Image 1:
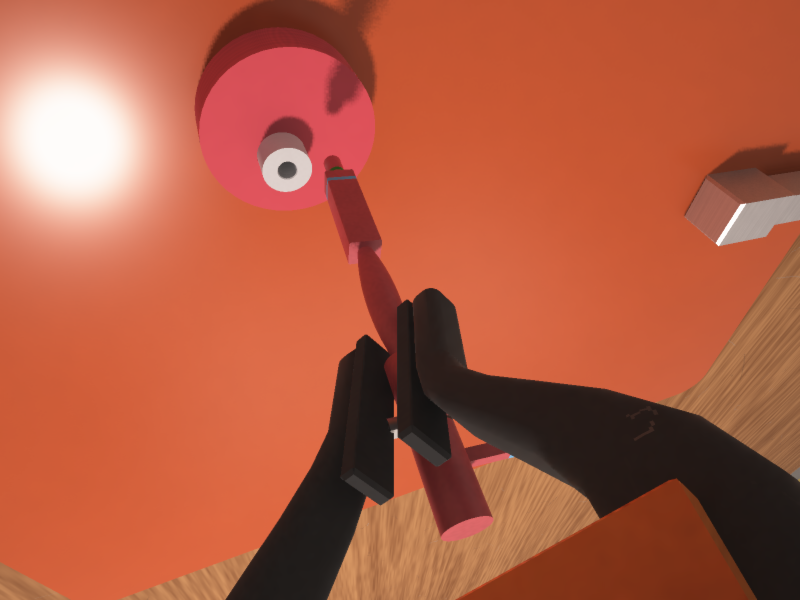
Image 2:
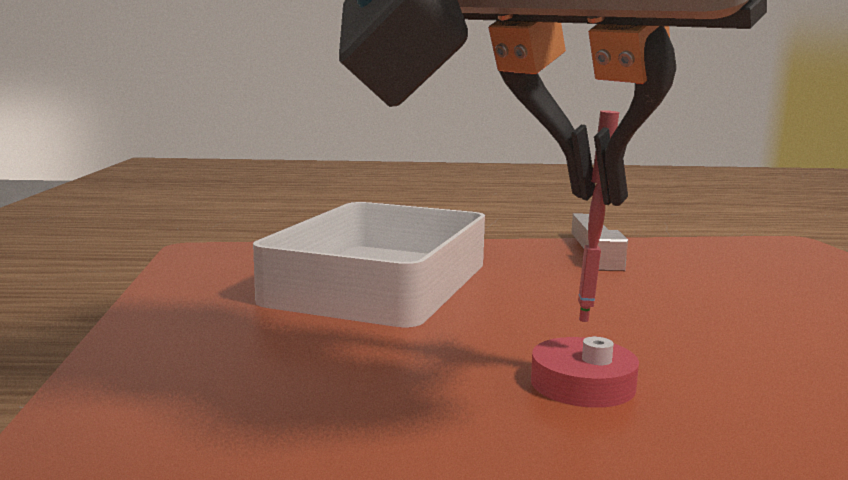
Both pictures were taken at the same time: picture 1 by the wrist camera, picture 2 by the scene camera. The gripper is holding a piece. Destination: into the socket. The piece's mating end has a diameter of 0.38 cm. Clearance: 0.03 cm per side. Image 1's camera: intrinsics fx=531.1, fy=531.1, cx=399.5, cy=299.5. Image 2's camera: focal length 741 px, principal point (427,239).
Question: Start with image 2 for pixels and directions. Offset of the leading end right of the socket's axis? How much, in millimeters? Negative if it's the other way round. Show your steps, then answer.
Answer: Leading end at (583,320), socket at (598,342)
Gap along the axis ≈ 5.5 mm
Pushed straight in, it lands at (582,333)
Its miss has a component of 16.2 px left
Scale that way ≈ 2.63 px/mm
Offset = 16.2 / 2.63 = 6.2 mm
Final answer: -6.2

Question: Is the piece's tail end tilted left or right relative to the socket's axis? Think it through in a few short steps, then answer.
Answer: Leading end at (583,320)
50 mm back along its center line: (599,197)
If it were straight, that would be at (593,195)
The difference has a component of 6.1 px right
At about 2.72 px/mm, that's 6.1 / 2.72 = 2.2 mm
Its tail end leans asin(2.2 / 50) = 3° that way, so its leading end points left
Final answer: Right

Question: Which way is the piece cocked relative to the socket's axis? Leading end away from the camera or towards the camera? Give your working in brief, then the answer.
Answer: Leading end at (583,320)
50 mm back along its center line: (599,197)
If it were straight, that would be at (593,195)
The difference has a component of 0.9 px towards the camera
At about 0.47 px/mm, that's 0.9 / 0.47 = 1.9 mm
Its tail end leans asin(1.9 / 50) = 2° that way, so its leading end points away from the camera
Final answer: Away

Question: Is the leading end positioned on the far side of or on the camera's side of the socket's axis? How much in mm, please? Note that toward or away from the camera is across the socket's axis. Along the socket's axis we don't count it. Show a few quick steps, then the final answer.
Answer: Image 2: leading end at (583,320), socket at (598,342)
Image 1: leading end at (331,162), socket at (287,170)
Let g be the gap along the axis, d the offset away from image 2's camera, and s the offset to the right in image 2
s ≈ -6.2 mm
In image 2 it looks 7.9 mm out along the axis: 0.93 g + 0.36 d = 7.9
In image 1 it looks 9.8 mm across the axis (right is positive): 0.89 d - 0.46 s = 9.8
Solving: g = 5.5 mm, d = 7.8 mm
Final answer: Far side, 7.8 mm

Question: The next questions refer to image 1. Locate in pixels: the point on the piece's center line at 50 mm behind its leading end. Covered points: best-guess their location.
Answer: (394,332)

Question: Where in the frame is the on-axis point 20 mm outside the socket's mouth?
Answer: (306,221)

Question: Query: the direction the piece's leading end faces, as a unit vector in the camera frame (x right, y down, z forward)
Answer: [-0.29, -0.72, 0.64]

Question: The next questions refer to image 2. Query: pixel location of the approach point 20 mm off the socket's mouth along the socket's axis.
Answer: (602,292)

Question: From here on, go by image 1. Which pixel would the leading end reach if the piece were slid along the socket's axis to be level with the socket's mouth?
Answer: (325,150)

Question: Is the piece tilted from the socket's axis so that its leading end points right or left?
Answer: Right

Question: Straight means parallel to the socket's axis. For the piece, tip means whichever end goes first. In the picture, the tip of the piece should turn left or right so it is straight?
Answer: left
